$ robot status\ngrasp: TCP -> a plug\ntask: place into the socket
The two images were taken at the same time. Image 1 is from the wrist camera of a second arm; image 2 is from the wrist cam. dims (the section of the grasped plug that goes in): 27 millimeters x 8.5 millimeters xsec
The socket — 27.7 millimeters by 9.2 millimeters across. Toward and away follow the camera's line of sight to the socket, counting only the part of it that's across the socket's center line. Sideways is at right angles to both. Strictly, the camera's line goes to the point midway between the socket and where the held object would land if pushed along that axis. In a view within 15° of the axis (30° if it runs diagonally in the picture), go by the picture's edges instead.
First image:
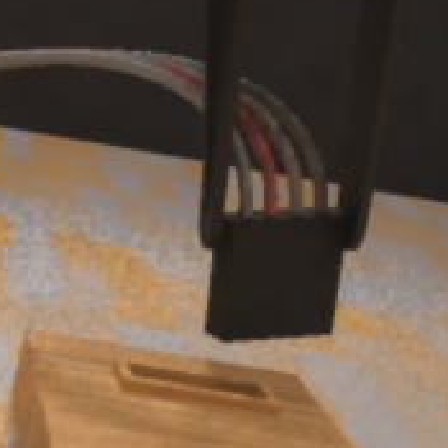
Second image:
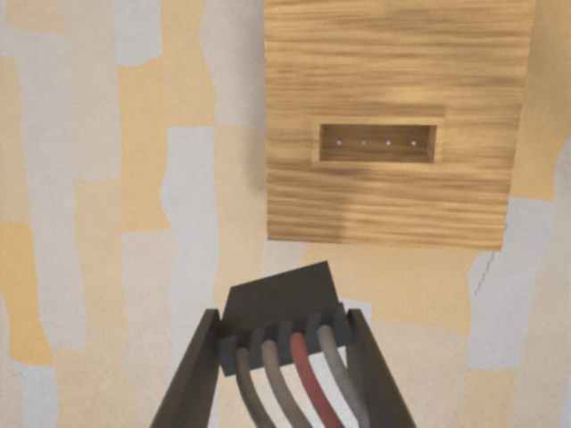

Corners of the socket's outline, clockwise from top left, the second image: [319, 123], [437, 124], [433, 163], [318, 161]
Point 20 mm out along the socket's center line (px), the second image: [380, 153]
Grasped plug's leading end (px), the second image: [283, 287]
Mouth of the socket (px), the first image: [196, 380]

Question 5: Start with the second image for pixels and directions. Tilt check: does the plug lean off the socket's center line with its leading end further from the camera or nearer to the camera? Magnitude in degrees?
Further, 2.1°

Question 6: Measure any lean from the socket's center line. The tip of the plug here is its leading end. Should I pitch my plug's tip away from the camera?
No.
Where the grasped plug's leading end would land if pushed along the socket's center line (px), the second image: [284, 283]
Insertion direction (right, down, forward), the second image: [0.16, -0.26, 0.95]
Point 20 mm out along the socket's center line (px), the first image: [223, 285]
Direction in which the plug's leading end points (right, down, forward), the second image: [0.00, -0.26, 0.97]

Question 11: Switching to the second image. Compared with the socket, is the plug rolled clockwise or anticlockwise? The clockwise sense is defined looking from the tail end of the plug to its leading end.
Anticlockwise

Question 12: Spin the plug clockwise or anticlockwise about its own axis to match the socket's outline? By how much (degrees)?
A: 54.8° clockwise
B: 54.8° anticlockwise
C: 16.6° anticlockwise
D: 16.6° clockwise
D

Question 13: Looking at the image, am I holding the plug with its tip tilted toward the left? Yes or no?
Yes
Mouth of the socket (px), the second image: [376, 143]
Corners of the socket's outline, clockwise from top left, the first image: [126, 362], [259, 385], [270, 400], [132, 376]
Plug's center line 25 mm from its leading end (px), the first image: [281, 225]

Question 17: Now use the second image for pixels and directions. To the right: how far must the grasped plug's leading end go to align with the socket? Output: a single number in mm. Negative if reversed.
14.9

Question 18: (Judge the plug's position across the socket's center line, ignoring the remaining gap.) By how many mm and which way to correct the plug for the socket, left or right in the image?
14.9 mm right

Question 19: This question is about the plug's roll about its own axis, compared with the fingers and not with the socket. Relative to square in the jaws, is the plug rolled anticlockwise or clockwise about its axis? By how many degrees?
Anticlockwise, 16.6°
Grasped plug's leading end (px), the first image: [267, 334]
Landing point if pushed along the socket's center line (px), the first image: [264, 343]
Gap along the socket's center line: 2.3 mm

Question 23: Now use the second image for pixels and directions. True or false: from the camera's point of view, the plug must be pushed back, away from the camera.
False
